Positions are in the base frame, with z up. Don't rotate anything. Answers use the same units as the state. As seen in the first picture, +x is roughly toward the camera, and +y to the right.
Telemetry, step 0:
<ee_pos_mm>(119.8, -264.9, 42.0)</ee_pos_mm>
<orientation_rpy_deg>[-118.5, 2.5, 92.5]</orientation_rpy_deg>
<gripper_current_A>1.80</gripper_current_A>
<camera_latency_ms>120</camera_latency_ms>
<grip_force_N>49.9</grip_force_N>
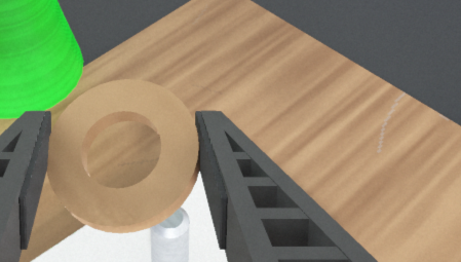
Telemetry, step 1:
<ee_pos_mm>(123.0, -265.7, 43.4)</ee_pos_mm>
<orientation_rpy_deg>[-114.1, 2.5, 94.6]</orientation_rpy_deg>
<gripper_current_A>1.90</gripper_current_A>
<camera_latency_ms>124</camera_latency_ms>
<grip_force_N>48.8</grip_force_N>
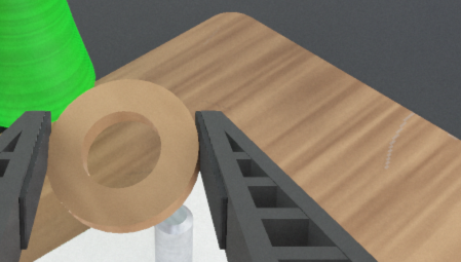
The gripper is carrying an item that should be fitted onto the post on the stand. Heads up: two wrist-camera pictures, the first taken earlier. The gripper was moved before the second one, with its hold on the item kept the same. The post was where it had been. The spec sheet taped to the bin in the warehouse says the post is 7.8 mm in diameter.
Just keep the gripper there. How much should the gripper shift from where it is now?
(0.0, 0.0, 0.0)
